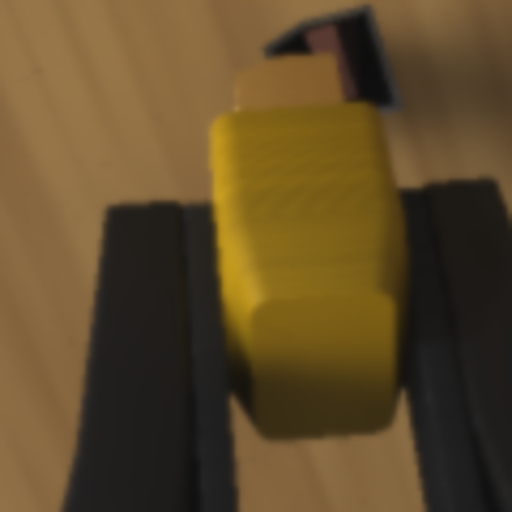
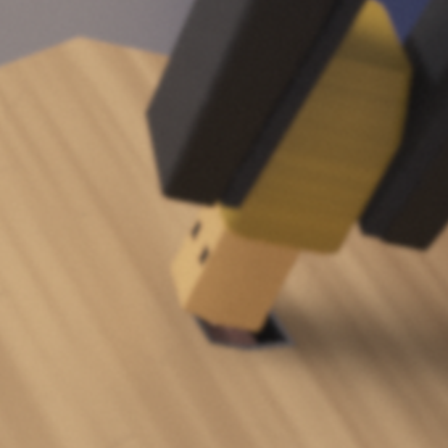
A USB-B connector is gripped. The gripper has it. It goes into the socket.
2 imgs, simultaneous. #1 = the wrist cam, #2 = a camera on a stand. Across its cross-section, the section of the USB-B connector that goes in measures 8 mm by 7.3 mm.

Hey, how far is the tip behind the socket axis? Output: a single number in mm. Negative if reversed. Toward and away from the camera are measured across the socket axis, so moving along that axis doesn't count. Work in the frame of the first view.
1.2
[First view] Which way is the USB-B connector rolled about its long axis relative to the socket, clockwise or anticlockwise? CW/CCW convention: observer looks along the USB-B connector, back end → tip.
clockwise
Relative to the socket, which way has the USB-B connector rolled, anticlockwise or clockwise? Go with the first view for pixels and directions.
clockwise
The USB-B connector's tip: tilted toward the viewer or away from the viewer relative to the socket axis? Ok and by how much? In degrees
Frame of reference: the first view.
0°
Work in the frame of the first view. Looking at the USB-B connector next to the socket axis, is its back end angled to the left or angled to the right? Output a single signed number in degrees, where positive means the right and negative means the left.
6
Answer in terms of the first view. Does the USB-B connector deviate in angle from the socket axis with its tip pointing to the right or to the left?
left
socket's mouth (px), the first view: (331, 70)
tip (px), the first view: (285, 101)
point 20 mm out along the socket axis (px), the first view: (328, 226)
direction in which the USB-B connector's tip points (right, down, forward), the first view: [-0.11, -0.54, 0.83]
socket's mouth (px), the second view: (234, 315)
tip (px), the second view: (211, 296)
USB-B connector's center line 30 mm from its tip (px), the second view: (349, 37)
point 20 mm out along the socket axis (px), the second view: (302, 145)
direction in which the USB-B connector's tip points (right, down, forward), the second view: [-0.41, 0.82, 0.41]
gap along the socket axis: 2.7 mm
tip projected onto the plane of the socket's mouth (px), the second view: (202, 319)
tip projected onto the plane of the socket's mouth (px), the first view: (286, 82)
